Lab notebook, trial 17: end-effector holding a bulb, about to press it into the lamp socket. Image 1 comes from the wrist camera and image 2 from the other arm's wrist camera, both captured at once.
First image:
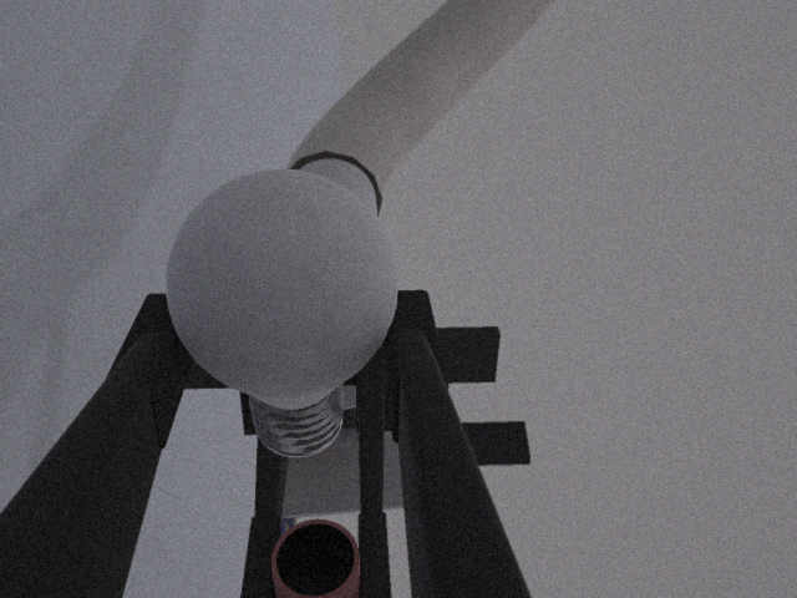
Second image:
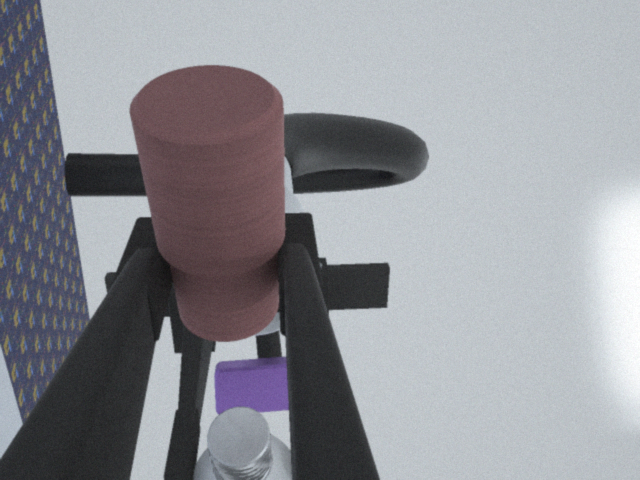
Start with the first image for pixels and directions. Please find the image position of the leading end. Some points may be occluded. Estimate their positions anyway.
[299, 420]
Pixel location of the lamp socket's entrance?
[315, 558]
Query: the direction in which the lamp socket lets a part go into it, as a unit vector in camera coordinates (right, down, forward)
[-0.04, 0.74, 0.68]
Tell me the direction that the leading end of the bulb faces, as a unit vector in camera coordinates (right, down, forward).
[-0.04, 0.67, 0.75]
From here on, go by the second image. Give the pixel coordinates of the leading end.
[238, 434]
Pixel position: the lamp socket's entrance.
[229, 302]
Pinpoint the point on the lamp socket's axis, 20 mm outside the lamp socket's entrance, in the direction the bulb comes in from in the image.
[235, 361]
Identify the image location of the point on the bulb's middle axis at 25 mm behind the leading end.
[244, 471]
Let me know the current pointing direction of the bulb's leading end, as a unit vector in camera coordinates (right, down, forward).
[0.04, -0.67, -0.74]
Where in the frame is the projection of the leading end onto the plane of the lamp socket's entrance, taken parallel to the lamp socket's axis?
[223, 308]
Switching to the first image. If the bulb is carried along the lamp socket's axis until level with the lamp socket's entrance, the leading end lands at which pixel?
[311, 552]
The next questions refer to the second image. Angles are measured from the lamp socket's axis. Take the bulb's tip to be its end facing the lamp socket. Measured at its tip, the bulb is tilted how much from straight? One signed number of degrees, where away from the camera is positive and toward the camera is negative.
-6°
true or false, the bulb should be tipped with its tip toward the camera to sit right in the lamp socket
false
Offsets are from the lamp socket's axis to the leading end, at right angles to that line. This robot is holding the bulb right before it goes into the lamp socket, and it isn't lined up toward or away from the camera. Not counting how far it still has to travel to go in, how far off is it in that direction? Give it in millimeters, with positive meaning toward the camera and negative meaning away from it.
+1.3 mm
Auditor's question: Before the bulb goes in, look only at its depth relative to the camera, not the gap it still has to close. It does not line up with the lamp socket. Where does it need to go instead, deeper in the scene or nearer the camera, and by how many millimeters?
Deeper in the scene, 1.3 mm
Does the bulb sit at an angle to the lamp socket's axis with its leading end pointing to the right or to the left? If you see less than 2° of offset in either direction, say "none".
none
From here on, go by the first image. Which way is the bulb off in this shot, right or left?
It's off to the left.
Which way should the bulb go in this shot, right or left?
It should go right.
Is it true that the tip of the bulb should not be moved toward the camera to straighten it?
No
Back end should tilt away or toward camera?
away
